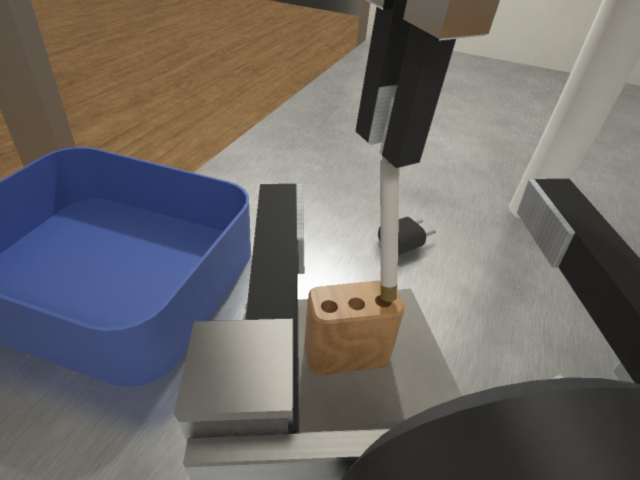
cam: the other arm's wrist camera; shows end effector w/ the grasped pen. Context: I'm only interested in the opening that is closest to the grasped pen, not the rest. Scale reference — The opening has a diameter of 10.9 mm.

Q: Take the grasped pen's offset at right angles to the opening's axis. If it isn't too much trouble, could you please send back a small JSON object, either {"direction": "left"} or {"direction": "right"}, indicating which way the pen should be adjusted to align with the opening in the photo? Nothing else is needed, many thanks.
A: {"direction": "left"}
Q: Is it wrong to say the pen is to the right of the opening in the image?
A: No
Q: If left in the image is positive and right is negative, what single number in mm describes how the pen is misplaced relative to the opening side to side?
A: -2.9 mm
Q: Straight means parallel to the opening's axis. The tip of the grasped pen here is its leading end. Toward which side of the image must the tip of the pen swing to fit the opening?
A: Left
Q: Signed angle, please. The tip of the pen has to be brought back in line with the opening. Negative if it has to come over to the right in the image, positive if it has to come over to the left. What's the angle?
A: 11°
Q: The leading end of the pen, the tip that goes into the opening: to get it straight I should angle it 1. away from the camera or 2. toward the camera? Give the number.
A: 1
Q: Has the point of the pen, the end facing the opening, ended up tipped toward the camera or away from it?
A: Toward the camera
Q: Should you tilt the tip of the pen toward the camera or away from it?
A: away
